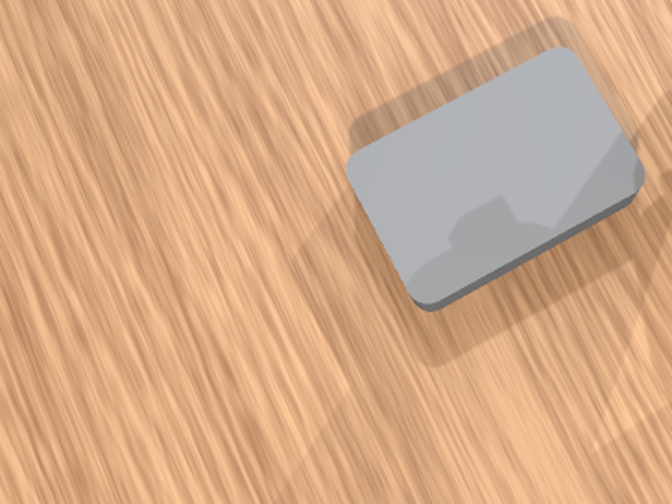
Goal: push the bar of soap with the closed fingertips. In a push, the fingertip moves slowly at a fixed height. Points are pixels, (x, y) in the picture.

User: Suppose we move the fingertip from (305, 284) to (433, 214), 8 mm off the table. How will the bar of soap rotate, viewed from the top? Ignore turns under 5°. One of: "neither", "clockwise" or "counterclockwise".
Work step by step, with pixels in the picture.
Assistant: In the picture, it goes mostly right.
The center of mass is at (494, 179).
The push's line passes through the center of mass.
Pushing right, through the center of mass, slides it with almost no turn.
Answer: neither
